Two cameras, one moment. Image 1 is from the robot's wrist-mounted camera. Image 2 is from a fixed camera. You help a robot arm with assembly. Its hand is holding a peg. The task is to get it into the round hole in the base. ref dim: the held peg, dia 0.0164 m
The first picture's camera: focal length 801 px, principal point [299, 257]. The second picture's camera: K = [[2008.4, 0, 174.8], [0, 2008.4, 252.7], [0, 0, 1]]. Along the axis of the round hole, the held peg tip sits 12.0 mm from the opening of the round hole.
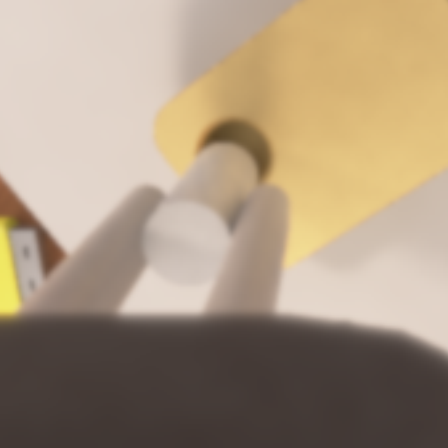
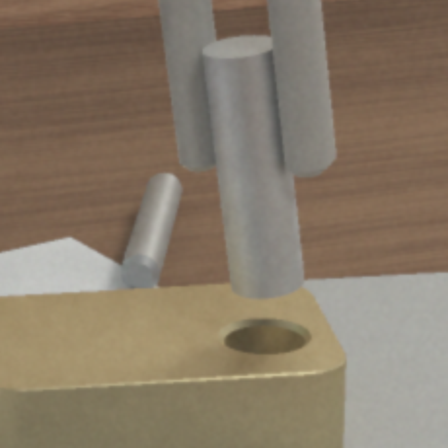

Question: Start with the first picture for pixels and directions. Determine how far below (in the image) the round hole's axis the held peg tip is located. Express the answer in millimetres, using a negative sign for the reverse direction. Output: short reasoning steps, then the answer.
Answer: Tip at [224, 175], round hole at [234, 156]
Gap along the axis ≈ 12.0 mm
Pushed straight in, it lands at [235, 161]
Its miss has a component of 5.0 px toward the bottom of the picture
Scale that way ≈ 3.72 px/mm
Offset = 5.0 / 3.72 = 1.3 mm
Answer: 1.3
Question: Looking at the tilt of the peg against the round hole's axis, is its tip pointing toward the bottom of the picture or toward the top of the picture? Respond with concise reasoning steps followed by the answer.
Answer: Tip at [224, 175]
50 mm back along its center line: [191, 236]
If it were straight, that would be at [166, 253]
The difference has a component of 17.7 px toward the top of the picture
At about 4.9 px/mm, that's 17.7 / 4.9 = 3.6 mm
Its tail end leans asin(3.6 / 50) = 4° that way, so its tip points toward the bottom of the picture
Answer: Down
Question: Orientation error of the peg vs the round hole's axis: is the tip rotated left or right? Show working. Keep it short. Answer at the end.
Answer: Tip at [224, 175]
50 mm back along its center line: [191, 236]
If it were straight, that would be at [166, 253]
The difference has a component of 25.4 px right
At about 5.14 px/mm, that's 25.4 / 5.14 = 4.9 mm
Its tail end leans asin(4.9 / 50) = 6° that way, so its tip points left
Answer: Left
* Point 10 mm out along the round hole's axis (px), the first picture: [226, 167]
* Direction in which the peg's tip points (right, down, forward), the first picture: [0.04, -0.32, 0.95]
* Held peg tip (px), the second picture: [267, 284]
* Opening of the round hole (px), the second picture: [264, 335]
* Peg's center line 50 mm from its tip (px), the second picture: [243, 70]
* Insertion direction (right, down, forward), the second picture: [0.00, 0.94, 0.35]
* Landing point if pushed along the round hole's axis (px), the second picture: [267, 333]
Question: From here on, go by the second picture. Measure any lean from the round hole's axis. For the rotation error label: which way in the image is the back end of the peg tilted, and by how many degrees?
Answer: Left, 7°
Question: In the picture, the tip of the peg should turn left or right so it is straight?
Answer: left
